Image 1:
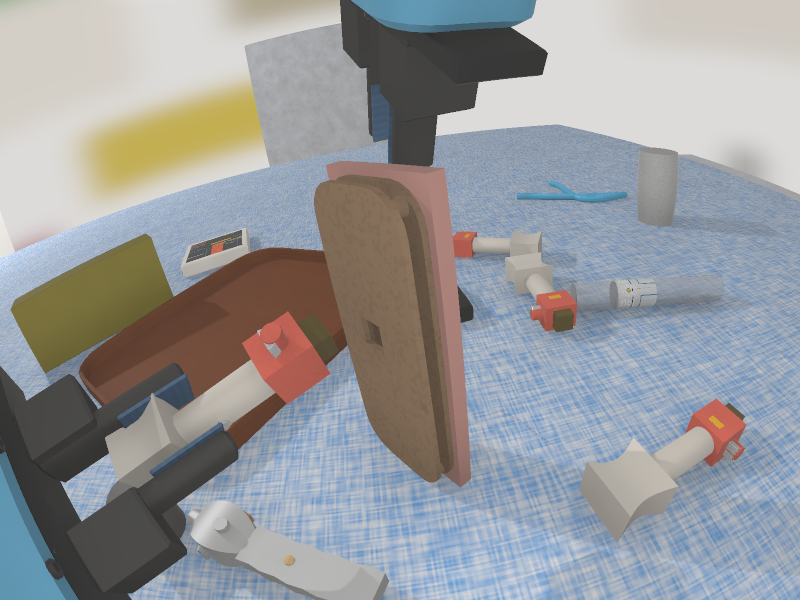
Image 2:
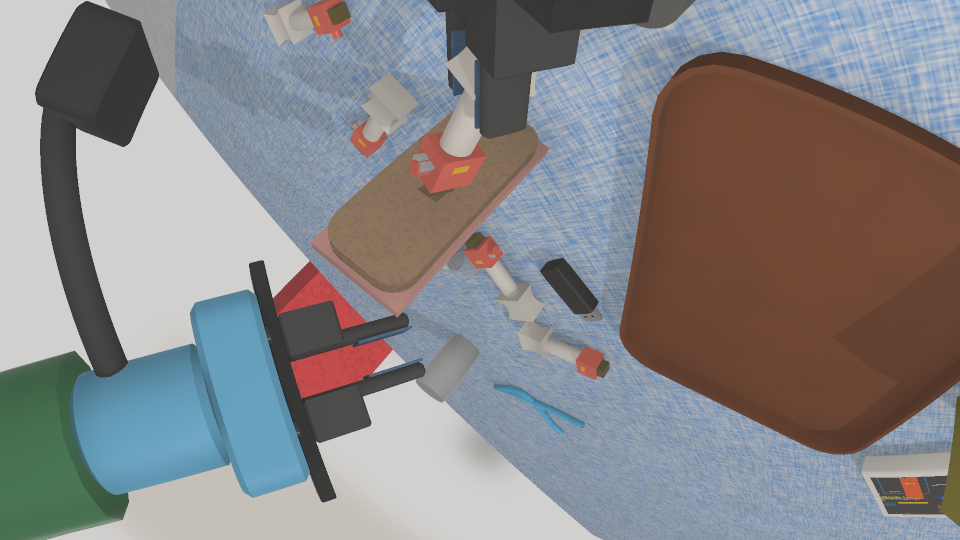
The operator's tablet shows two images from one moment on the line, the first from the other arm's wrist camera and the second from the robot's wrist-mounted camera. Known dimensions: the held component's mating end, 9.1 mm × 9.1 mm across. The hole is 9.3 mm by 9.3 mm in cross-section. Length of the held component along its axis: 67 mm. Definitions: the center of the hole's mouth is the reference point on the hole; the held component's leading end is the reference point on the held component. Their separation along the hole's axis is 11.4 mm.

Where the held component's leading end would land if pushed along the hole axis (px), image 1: (360, 314)
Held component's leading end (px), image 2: (436, 185)
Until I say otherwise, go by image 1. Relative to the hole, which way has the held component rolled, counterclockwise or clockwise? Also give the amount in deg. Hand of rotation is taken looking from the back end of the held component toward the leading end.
Clockwise, 22°
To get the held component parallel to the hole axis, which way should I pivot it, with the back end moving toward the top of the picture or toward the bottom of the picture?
Up
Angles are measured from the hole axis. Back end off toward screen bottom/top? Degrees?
Toward screen bottom, 7°
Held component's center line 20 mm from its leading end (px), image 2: (456, 145)
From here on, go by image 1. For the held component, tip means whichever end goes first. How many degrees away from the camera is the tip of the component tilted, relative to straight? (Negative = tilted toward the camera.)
-14°
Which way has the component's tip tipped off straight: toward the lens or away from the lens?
Toward the lens, by 14°.
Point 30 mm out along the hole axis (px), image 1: (277, 385)
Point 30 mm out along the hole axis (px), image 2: (442, 136)
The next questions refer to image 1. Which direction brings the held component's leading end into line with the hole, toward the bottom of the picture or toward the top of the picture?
Down
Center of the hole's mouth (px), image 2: (434, 188)
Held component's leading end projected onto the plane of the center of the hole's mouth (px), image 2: (433, 202)
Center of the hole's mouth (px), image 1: (372, 335)
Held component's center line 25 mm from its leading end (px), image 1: (250, 385)
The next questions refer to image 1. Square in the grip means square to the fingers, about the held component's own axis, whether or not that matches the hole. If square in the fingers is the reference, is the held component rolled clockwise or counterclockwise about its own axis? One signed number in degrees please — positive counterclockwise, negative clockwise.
+12
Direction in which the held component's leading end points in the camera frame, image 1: [0.79, -0.56, 0.27]
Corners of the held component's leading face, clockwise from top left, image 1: (313, 313), (330, 334), (338, 350), (322, 329)
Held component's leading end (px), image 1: (326, 331)
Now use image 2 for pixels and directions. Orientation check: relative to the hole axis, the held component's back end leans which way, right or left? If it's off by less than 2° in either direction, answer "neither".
Right
